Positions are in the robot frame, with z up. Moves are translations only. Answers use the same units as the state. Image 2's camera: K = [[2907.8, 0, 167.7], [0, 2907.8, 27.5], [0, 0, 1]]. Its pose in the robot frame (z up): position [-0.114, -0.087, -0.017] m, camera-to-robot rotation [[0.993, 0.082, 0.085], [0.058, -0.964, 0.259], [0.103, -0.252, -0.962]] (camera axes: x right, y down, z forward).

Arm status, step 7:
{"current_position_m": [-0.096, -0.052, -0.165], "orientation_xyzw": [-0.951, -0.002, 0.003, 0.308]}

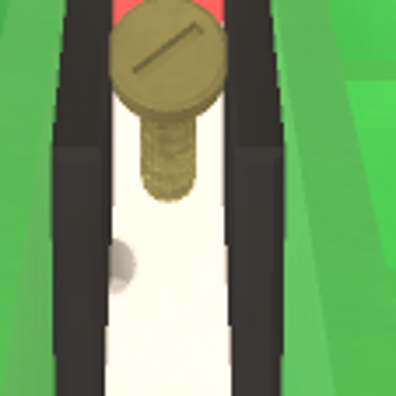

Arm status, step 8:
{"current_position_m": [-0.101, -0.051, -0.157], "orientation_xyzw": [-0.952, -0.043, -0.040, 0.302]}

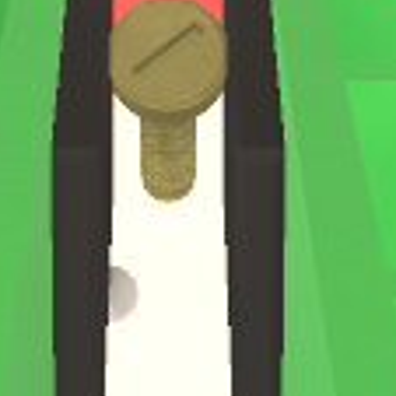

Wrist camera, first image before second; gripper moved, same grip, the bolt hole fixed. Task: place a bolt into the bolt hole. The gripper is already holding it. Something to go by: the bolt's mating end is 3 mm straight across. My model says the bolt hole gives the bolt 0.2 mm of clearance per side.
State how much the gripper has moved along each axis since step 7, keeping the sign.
[-0.005, 0.001, 0.008]
